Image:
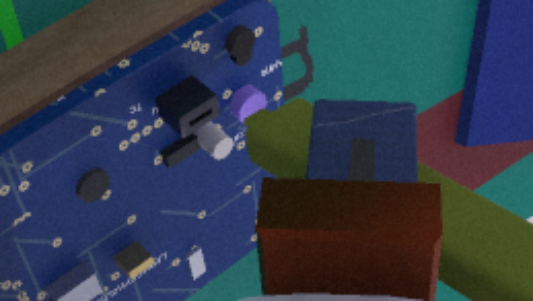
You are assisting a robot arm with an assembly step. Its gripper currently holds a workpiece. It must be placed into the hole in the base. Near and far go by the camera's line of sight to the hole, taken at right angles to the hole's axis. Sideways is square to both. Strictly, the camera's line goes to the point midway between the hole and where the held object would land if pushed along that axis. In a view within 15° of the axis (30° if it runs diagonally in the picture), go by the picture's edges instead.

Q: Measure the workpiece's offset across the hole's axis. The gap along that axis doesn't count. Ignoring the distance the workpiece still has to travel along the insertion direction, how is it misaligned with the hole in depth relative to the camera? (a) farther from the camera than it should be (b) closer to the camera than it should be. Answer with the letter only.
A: a
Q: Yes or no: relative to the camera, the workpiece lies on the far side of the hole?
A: Yes
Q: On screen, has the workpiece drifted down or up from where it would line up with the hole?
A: Up
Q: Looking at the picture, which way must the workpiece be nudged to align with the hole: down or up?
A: Down
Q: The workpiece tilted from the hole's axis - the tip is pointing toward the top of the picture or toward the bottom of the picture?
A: down
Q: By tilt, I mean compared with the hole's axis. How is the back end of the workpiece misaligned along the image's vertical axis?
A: Tilted up
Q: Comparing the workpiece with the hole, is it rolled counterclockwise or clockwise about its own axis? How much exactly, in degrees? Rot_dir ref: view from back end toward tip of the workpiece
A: Can't tell exactly from this view: somewhere between 14° clockwise and 16° counterclockwise. I'd look again from closer, or from another side.
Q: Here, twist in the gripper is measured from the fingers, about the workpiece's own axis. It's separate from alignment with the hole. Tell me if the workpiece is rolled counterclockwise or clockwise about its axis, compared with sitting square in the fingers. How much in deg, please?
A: Unclear from this view: probably between 12° clockwise and 18° counterclockwise. I'd look again from closer, or from another side.
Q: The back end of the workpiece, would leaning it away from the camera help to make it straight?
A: Yes
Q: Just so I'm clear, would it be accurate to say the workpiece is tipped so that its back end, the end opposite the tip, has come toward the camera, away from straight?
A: Yes
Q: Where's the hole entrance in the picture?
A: (201, 117)
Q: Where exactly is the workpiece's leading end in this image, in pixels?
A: (253, 115)
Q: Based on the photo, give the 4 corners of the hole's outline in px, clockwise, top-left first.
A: (189, 122), (211, 108), (212, 113), (190, 127)
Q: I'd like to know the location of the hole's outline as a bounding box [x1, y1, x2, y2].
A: [189, 108, 212, 127]
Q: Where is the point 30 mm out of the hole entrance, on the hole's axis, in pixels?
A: (318, 217)
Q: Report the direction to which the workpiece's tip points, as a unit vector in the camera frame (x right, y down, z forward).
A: [-0.72, -0.41, 0.56]
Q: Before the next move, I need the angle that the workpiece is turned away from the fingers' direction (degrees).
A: 46°
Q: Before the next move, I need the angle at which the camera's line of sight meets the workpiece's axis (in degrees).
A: 45°
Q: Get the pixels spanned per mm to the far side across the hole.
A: 3.6
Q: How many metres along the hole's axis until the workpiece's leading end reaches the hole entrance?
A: 0.0060 m
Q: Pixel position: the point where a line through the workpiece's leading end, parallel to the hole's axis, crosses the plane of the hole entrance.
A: (231, 98)
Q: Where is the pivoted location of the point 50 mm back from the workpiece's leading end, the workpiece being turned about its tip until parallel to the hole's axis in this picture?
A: (472, 292)
